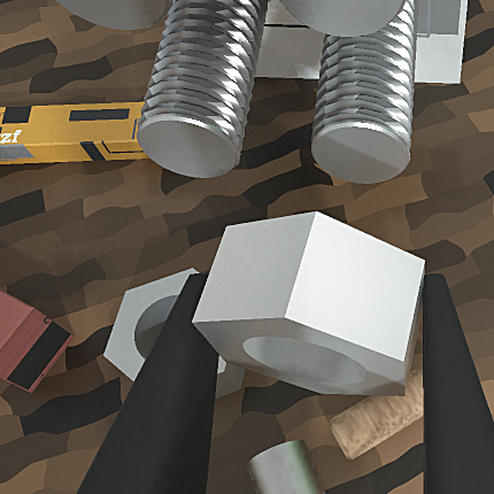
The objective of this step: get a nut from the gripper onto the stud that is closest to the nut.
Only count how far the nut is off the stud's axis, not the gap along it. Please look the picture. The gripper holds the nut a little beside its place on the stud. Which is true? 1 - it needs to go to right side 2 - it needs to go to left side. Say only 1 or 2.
1

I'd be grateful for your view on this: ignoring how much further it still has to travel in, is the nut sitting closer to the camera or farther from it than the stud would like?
closer

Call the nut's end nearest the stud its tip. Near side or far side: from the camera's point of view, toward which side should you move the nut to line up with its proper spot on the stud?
Far side

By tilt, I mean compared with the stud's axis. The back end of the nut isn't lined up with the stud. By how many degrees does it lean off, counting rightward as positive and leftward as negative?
-9°
